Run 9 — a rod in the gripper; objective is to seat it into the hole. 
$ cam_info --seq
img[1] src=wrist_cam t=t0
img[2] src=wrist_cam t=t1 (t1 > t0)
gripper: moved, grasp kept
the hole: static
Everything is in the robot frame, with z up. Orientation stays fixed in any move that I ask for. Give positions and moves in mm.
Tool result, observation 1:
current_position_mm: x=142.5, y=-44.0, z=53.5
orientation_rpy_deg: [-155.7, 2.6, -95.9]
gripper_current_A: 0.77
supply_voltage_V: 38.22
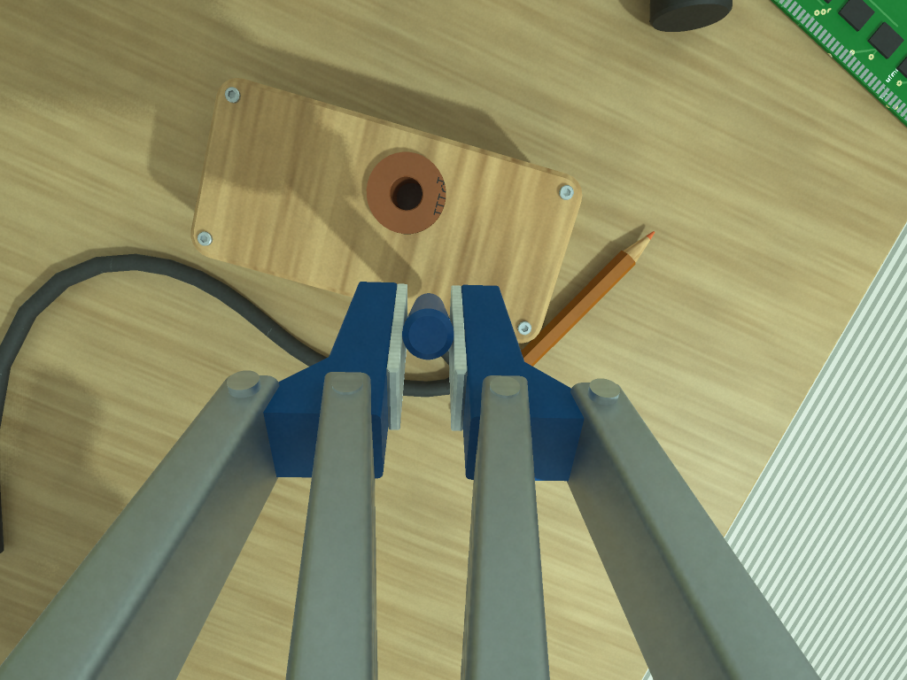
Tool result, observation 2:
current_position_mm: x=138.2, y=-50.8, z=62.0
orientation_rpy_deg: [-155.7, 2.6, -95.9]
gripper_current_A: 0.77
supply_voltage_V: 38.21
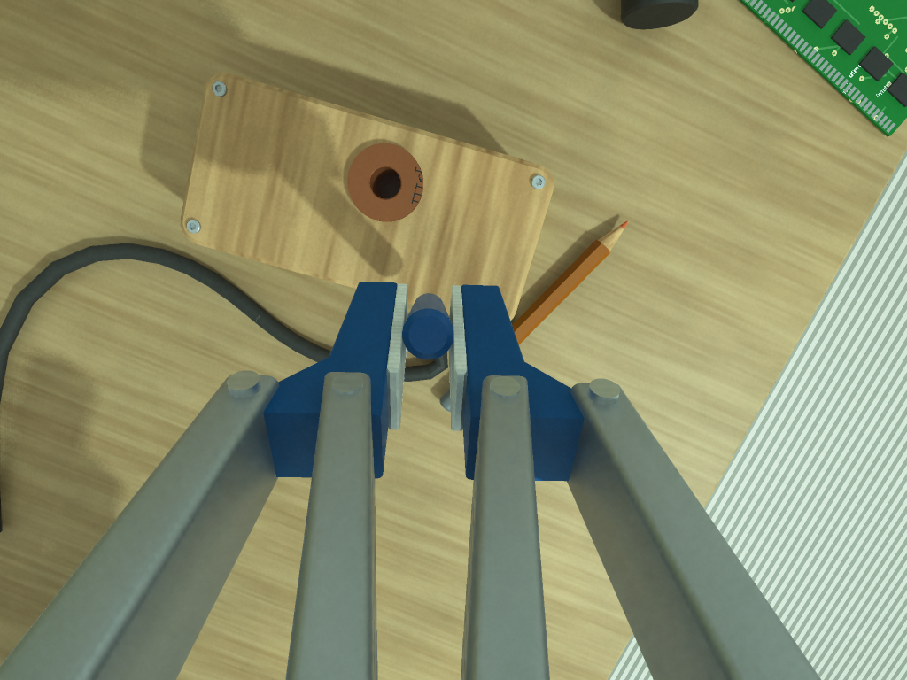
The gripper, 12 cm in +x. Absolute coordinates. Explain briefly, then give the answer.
Now at x=138.2, y=-50.8, z=62.0
Move by x=120.0, y=0.0, z=0.0
x: 138.2 + 120.0 = 258.2
y: -50.8 + 0.0 = -50.8
z: 62.0 + 0.0 = 62.0
So: x=258.2, y=-50.8, z=62.0
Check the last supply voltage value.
38.21 V
